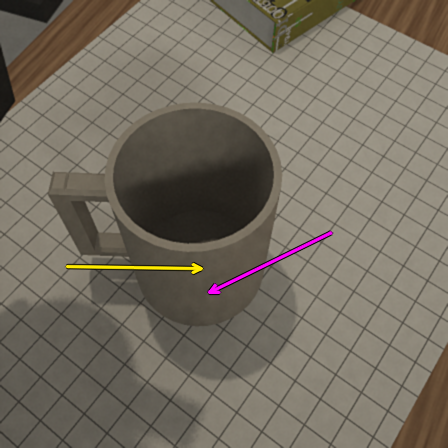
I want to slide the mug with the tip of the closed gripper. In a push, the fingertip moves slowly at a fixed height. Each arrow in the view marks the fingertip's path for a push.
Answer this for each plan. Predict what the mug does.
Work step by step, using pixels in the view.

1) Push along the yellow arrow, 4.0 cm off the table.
Center of mass: [185, 230]
Path: [67, 266] to [201, 268]
Looking along the push, its line passes 2.0 cm right of the center of mass.
Pushing on the right turns it counterclockwise.
Answer: It slides, and turns counterclockwise by about 25° (seen from above).
